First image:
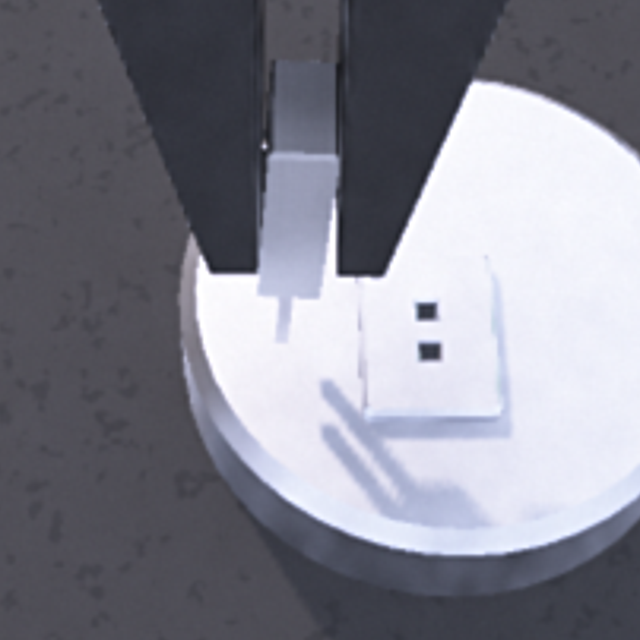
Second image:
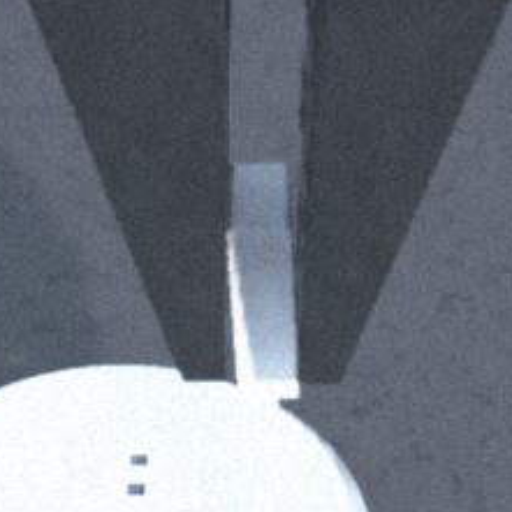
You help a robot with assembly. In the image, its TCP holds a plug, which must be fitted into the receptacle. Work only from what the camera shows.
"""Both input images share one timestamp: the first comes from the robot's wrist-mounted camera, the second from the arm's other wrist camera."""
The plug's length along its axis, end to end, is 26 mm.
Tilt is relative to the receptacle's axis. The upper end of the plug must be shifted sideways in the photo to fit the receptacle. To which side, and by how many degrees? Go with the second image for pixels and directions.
Right, 3°
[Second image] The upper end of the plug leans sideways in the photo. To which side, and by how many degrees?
Left, 3°
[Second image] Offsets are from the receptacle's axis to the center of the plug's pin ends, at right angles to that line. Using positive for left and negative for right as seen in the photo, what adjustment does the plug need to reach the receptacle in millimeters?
+11 mm
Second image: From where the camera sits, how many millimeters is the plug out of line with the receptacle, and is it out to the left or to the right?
11 mm, to the right
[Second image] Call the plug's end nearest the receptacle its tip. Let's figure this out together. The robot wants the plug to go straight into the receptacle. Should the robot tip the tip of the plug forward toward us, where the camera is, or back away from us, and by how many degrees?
Forward toward us, 4 degrees.
